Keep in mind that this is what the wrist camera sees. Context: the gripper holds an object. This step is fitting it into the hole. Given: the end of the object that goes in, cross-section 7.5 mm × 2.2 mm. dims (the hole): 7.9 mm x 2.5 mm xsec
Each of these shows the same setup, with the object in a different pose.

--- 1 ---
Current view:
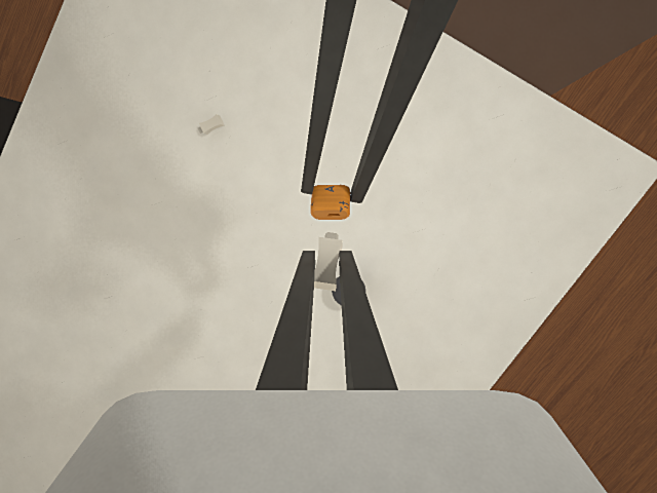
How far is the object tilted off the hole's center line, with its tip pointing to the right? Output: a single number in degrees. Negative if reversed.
6
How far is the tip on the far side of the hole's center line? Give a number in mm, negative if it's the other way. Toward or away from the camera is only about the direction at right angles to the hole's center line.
1.4
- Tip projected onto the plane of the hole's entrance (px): [332, 216]

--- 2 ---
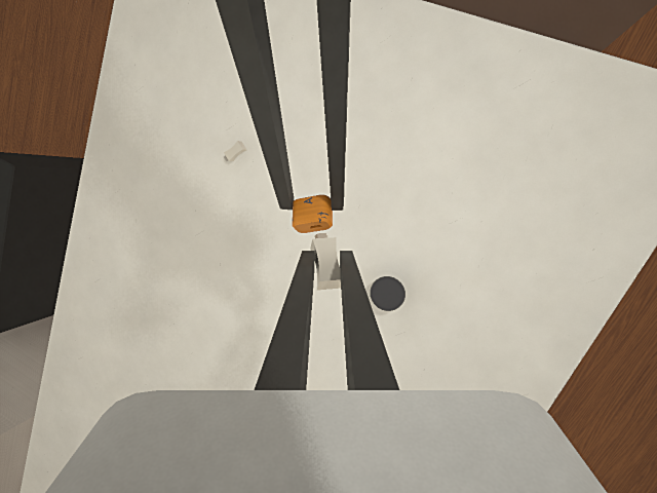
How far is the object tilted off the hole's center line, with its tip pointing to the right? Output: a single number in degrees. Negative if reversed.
-9
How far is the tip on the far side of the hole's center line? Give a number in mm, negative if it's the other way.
3.4
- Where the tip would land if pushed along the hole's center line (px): [321, 229]

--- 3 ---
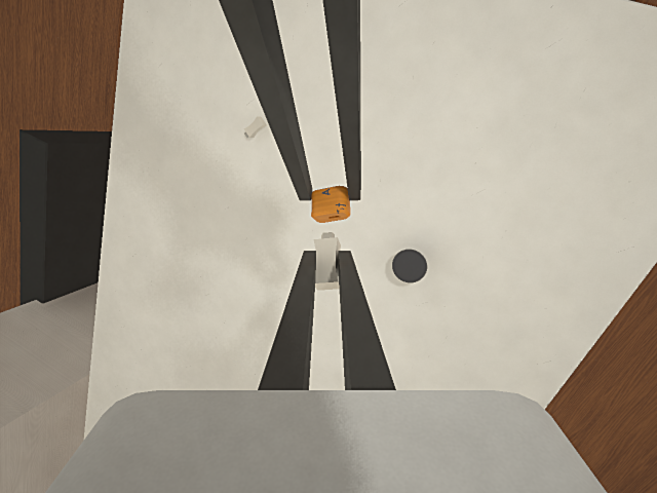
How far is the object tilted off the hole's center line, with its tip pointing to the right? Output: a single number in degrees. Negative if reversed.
0
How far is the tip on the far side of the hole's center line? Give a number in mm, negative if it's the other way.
-2.7
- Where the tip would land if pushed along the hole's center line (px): [327, 215]

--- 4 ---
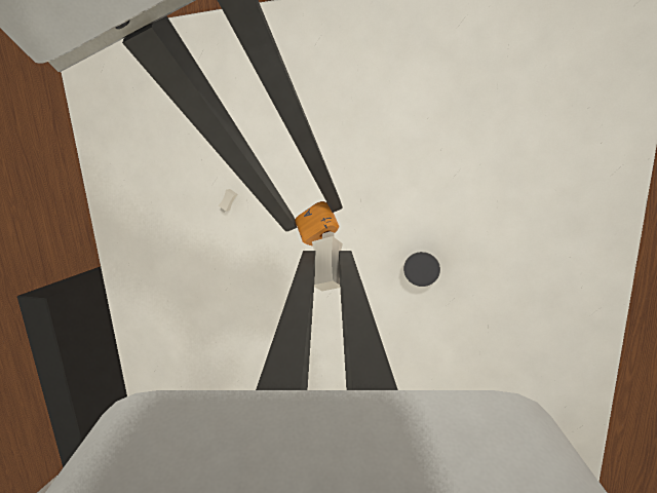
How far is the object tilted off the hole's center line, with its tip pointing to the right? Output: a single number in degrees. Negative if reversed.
20
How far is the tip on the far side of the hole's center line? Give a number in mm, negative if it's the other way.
-1.1
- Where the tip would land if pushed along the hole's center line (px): [326, 231]

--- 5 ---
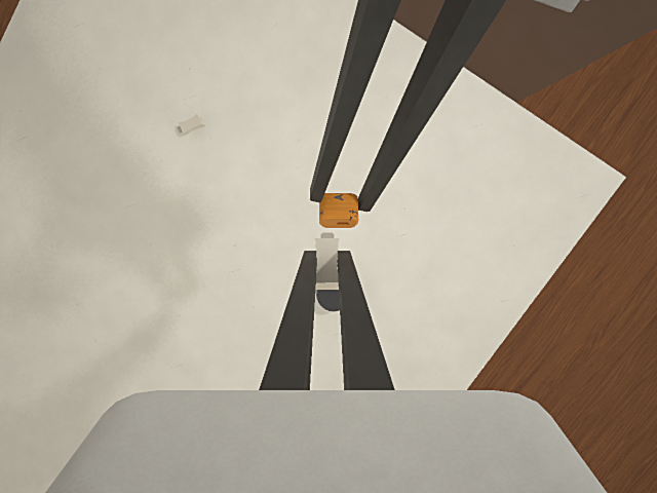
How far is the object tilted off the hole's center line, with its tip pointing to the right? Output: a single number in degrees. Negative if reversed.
0
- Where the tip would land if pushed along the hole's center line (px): [327, 223]

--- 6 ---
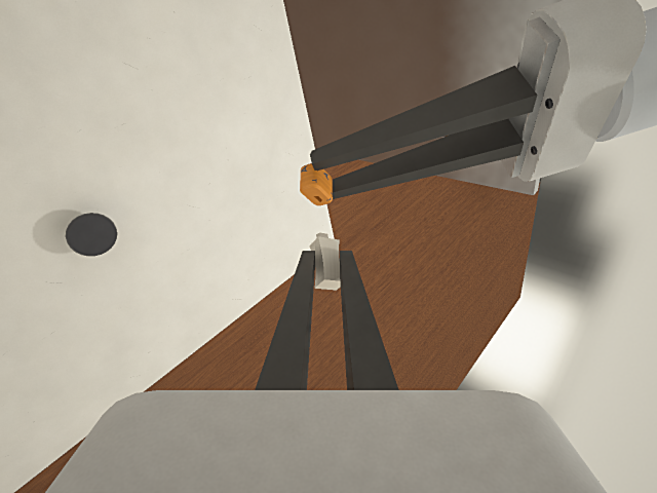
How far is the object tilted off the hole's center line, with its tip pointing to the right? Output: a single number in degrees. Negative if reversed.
-8
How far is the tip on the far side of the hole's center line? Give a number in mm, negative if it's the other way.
-1.5
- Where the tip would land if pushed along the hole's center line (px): [323, 197]

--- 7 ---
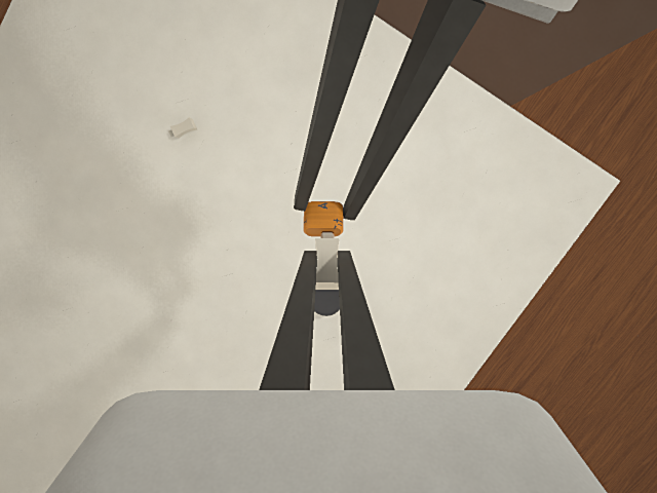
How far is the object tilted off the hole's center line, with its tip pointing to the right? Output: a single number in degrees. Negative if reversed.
0
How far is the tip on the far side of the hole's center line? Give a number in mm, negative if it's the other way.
0.0
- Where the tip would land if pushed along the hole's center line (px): [327, 232]
